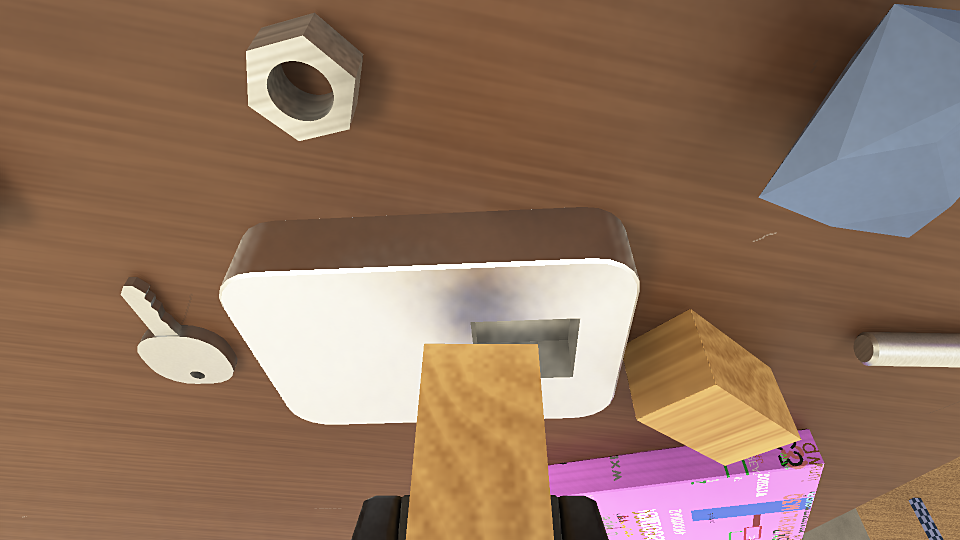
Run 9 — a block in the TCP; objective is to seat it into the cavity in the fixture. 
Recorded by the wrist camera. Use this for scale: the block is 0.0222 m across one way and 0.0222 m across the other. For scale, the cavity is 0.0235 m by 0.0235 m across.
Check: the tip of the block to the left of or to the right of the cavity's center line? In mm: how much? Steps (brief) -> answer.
Tip at [480, 374], cavity at [525, 351]
Gap along the axis ≈ 9.6 mm
Pushed straight in, it lands at [480, 336]
Its miss has a component of 43.6 px to the left
Scale that way ≈ 4.42 px/mm
Offset = 43.6 / 4.42 = 9.9 mm
Answer: Left, 9.9 mm

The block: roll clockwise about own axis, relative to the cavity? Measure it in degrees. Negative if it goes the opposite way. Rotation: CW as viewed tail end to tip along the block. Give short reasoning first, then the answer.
Across its tip, its midline runs from [428, 373] to [533, 374]
Matched to the cavity, that would run from [428, 375] to [533, 372]
So it's rolled about 3° clockwise
Answer: +3

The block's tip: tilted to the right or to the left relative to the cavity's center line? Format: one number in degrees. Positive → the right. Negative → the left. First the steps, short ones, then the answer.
Tip at [480, 374]
30 mm back along its center line: [480, 524]
If it were straight, that would be at [481, 524]
The difference has a component of 1.0 px to the left
At about 5.8 px/mm, that's 1.0 / 5.8 = 0.2 mm
Its tail end leans asin(0.2 / 30) = 0° that way
Answer: 0

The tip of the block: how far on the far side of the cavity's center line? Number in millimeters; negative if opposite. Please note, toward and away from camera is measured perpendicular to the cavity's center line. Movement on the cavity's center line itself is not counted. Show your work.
Tip at [480, 374], cavity at [525, 351]
Gap along the axis ≈ 9.6 mm
Pushed straight in, it lands at [480, 336]
Its miss has a component of 16.0 px nearer to the camera
Scale that way ≈ 2.56 px/mm
Offset = 16.0 / 2.56 = 6.2 mm
Answer: -6.2
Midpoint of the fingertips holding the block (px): [480, 499]
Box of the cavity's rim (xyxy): [470, 318, 580, 380]
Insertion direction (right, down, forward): [0.00, -0.73, 0.68]
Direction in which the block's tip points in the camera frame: [0.01, -0.73, 0.68]
